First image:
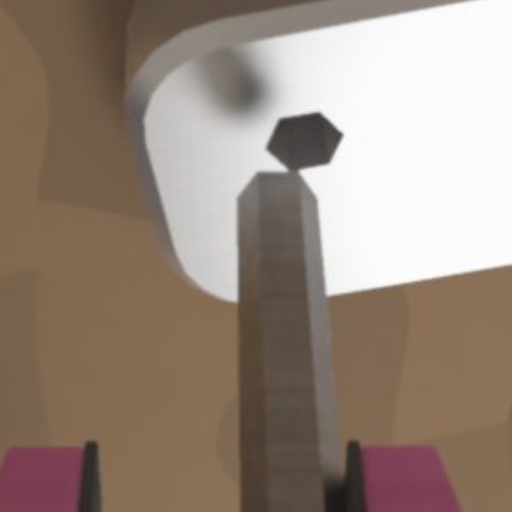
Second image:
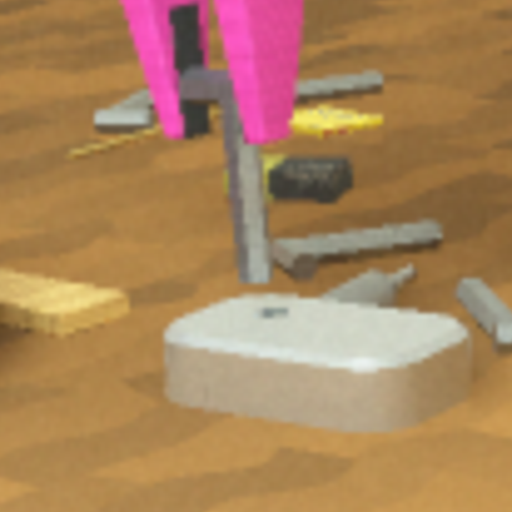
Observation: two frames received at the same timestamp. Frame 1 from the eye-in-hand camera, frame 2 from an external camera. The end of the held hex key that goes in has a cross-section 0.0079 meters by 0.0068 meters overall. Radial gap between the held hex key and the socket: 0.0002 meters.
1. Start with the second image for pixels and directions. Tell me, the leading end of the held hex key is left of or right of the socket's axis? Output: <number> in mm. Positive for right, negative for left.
-2.8
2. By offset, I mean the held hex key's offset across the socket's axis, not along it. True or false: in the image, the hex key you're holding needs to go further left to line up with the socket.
False
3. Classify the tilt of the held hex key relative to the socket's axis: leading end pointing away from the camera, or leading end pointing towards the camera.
Towards
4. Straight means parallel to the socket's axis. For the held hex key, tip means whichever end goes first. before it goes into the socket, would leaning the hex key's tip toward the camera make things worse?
yes
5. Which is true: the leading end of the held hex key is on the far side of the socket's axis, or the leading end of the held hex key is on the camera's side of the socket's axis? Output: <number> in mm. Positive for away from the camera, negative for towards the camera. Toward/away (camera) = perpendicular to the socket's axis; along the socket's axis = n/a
+2.0
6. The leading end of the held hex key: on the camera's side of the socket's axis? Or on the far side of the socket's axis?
Far side
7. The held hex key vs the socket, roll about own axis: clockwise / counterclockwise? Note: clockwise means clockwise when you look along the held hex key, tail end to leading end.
Clockwise
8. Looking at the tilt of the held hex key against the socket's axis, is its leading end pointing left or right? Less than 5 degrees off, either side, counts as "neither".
neither
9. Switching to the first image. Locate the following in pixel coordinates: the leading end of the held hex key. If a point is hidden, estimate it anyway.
x=277, y=194
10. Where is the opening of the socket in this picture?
x=304, y=141
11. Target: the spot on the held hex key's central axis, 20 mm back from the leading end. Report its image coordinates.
x=286, y=363
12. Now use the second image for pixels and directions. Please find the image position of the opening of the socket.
x=271, y=312
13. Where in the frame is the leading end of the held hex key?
x=256, y=280
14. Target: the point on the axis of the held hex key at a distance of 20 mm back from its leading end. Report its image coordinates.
x=247, y=189
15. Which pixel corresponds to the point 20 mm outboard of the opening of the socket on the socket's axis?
x=266, y=221
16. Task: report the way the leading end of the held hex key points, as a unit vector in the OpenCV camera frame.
[0.11, 0.93, 0.35]
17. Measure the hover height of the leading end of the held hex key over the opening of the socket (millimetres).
6.7
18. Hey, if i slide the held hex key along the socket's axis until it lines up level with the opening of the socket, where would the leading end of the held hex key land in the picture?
x=258, y=310
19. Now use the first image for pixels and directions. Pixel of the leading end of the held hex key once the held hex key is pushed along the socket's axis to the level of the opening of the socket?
x=271, y=148
